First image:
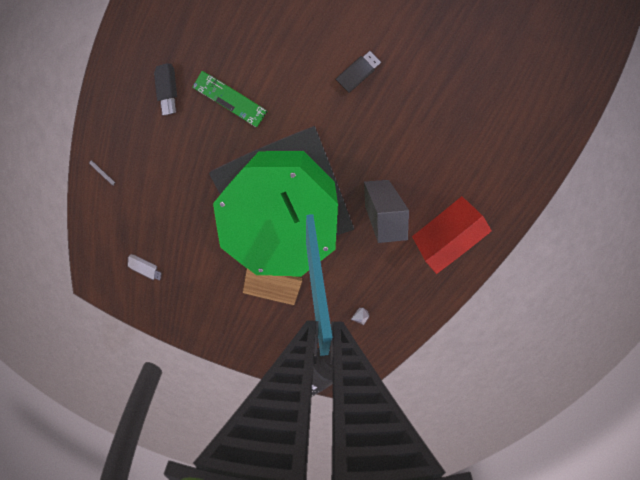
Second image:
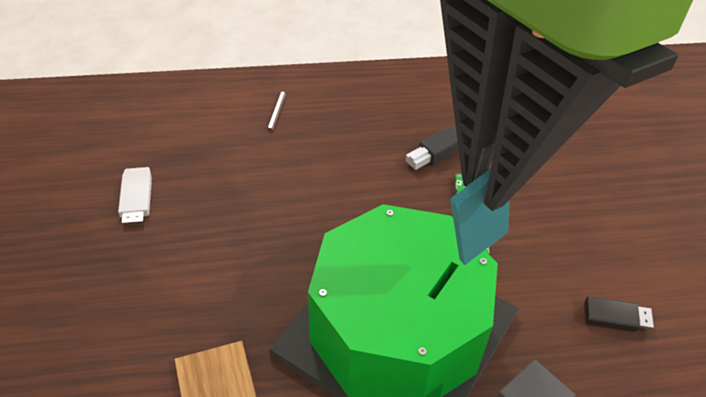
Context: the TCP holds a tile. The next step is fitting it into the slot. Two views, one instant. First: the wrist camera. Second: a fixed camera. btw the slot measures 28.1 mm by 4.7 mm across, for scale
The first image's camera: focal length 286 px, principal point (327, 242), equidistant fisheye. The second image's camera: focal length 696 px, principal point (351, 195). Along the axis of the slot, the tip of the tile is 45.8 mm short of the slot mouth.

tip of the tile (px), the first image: (309, 229)
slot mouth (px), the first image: (290, 207)
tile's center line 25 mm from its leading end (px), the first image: (313, 261)
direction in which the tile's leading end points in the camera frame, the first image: [-0.14, -0.77, 0.62]
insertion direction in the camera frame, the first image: [-0.02, -0.51, 0.86]
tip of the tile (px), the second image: (483, 246)
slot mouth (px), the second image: (443, 280)
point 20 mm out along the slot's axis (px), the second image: (448, 258)
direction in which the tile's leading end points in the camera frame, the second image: [0.19, 0.40, 0.90]
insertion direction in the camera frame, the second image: [-0.03, 0.66, 0.75]
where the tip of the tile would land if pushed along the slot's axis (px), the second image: (469, 296)
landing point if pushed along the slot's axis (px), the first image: (311, 201)
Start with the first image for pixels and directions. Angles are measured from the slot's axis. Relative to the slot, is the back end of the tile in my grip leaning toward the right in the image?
Yes
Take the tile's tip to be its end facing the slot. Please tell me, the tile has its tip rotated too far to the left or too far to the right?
Too far to the left.
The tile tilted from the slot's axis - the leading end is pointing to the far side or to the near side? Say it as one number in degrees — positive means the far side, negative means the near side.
-18.8
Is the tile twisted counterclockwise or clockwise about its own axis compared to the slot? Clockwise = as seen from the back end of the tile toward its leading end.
clockwise
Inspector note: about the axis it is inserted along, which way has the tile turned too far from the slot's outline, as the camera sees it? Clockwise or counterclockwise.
clockwise
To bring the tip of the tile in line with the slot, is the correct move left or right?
left
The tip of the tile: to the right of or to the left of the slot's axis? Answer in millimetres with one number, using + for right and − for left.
15.5
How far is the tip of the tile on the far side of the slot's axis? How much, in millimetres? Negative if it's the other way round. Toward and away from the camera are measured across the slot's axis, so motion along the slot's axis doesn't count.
-7.7
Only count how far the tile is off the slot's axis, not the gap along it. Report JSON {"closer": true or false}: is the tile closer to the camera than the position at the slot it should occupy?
{"closer": true}
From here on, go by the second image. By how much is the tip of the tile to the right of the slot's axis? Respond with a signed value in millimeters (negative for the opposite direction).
16.1
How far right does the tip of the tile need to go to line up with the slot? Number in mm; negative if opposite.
-16.1
